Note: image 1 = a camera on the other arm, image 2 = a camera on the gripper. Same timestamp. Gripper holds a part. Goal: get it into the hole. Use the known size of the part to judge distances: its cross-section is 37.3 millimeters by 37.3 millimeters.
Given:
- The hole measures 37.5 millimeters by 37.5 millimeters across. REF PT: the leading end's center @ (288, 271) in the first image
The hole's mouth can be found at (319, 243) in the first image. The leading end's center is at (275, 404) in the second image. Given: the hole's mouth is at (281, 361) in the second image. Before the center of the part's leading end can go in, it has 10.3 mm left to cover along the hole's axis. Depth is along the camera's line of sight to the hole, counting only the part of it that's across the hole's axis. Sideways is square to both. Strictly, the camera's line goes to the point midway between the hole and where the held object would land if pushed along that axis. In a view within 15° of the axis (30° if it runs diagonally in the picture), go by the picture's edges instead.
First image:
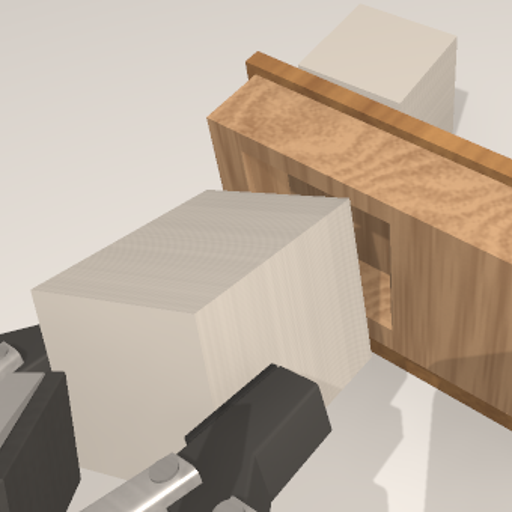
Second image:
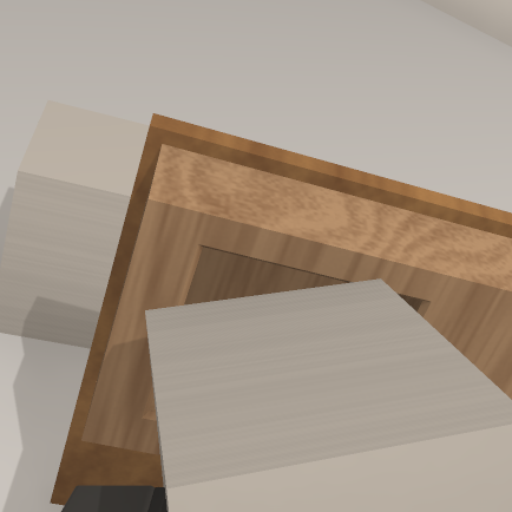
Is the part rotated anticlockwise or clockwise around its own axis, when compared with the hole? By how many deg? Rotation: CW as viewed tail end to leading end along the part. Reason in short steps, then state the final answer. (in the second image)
Across its leading end, its midline runs from (156, 424) to (385, 385)
Matched to the hole, that would run from (160, 386) to (381, 421)
So it's rolled about 19° anticlockwise
Answer: 19° anticlockwise

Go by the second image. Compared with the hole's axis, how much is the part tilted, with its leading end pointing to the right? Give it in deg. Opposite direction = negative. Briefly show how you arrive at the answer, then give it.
Leading end at (275, 404)
20 mm back along its center line: (302, 466)
If it were straight, that would be at (274, 510)
The difference has a component of 27.6 px to the right
At about 7.21 px/mm, that's 27.6 / 7.21 = 3.8 mm
Its tail end leans asin(3.8 / 20) = 11° that way, so its leading end points to the left
Answer: -11

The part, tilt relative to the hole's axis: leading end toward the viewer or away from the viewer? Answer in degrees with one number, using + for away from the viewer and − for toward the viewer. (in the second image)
21

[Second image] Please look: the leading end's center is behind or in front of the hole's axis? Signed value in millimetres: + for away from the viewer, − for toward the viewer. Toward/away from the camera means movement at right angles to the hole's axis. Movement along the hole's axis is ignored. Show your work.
The second image: leading end at (275, 404), hole at (281, 361)
The first image: leading end at (288, 271), hole at (319, 243)
Let g be the gap along the axis, d the offset away from the second image's camera, and s the offset to the right in the second image
s ≈ -1.0 mm
In the second image it looks 6.7 mm out along the axis: 0.68 g + 0.73 d = 6.7
In the first image it looks -1.0 mm across the axis (right is positive): 0.71 d + 0.7 s = -1.0
Solving: g = 10.3 mm, d = -0.4 mm
Answer: -0.4
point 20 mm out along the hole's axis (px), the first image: (264, 305)
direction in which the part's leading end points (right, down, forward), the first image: [0.45, -0.31, 0.84]
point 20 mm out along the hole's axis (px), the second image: (281, 454)
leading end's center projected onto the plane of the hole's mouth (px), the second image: (275, 359)
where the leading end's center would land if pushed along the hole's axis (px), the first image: (315, 241)

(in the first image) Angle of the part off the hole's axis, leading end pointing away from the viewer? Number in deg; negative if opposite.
22

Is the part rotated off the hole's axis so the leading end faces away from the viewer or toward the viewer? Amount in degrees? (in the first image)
22° away
